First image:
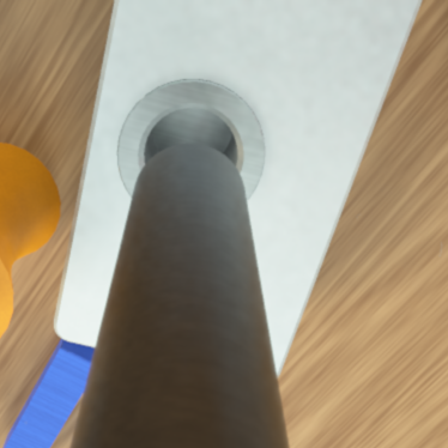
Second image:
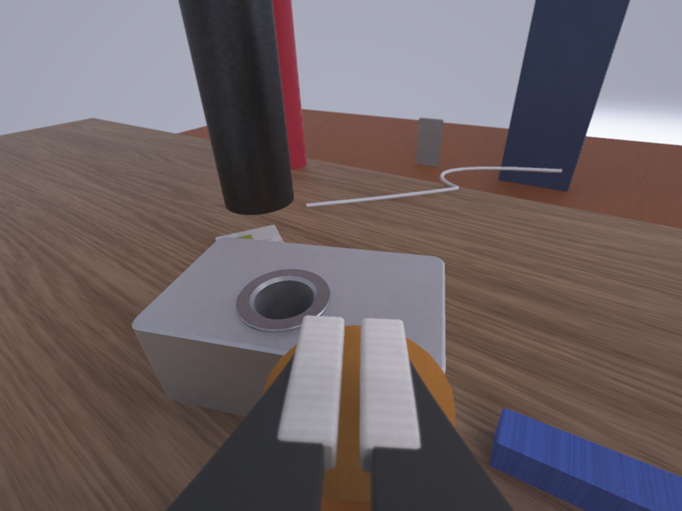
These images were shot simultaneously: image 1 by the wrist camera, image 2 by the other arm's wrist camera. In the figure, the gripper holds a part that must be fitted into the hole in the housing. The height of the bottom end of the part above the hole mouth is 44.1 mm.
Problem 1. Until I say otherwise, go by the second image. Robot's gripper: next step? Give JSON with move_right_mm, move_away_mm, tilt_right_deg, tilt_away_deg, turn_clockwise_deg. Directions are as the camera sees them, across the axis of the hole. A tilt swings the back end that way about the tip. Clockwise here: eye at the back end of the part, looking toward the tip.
{"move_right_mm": 2.6, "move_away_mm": -0.8, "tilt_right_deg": -1, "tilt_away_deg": 0, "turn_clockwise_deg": 0}
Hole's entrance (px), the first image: (190, 157)
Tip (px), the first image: (189, 199)
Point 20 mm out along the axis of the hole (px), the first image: (189, 179)
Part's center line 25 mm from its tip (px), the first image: (187, 243)
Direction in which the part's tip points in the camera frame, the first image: [0.06, -0.50, 0.87]
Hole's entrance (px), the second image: (283, 295)
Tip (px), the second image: (260, 199)
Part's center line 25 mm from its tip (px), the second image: (247, 127)
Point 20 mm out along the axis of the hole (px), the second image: (277, 256)
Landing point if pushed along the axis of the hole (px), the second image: (277, 295)
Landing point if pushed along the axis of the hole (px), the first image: (191, 147)
